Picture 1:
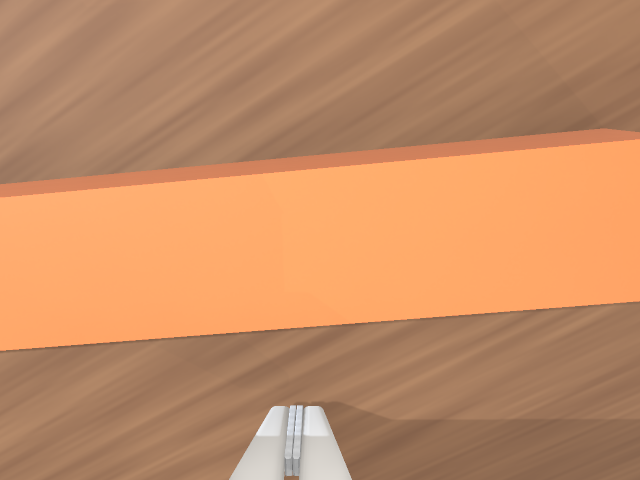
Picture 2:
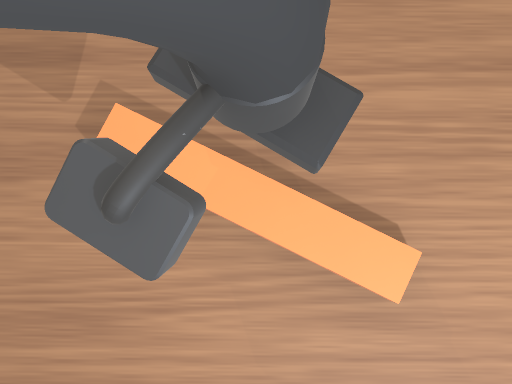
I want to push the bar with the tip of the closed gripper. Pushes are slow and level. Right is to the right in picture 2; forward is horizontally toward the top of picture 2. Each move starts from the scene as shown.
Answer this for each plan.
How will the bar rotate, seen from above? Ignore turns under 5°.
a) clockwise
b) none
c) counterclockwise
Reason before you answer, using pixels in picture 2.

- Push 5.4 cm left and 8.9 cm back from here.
Center of mass: (253, 202)
Path: (255, 114) to (181, 235)
Looking along the push, its line passes 3.3 cm right of the center of mass.
Pushing on the right turns it counterclockwise.
Answer: c

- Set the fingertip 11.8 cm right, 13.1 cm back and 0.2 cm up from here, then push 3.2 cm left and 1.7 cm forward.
Center of mass: (253, 202)
Path: (422, 294) to (376, 269)
The line of the push goes through the center of mass.
That leaves almost no lever to turn it.
Answer: b

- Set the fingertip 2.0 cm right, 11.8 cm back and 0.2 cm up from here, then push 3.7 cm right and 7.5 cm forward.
Center of mass: (253, 202)
Path: (283, 276) to (333, 172)
Looking along the push, its line passes 4.2 cm right of the center of mass.
Pushing on the right turns it counterclockwise.
Answer: c
